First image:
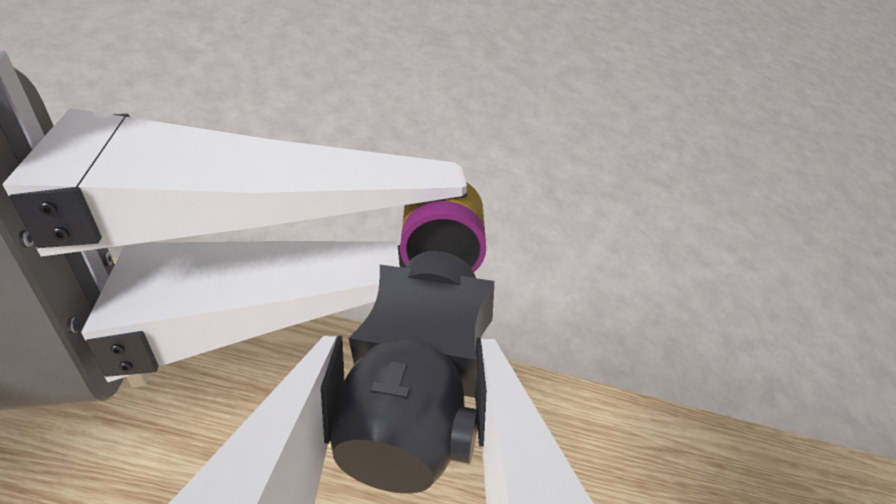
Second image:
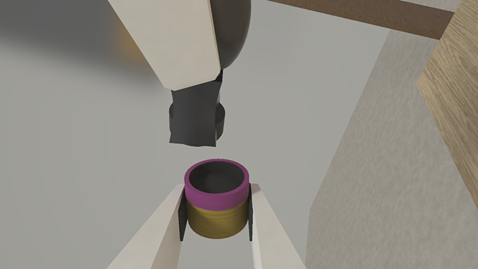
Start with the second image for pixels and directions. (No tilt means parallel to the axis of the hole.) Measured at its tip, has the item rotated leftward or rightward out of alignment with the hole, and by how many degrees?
Leftward, 5°
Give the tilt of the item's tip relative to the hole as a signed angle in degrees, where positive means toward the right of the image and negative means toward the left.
-5°
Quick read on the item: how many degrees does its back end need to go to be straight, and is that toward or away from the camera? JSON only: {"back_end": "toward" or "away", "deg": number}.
{"back_end": "away", "deg": 13}
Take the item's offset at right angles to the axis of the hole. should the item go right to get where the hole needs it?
yes
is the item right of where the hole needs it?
no
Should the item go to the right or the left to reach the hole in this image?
The right
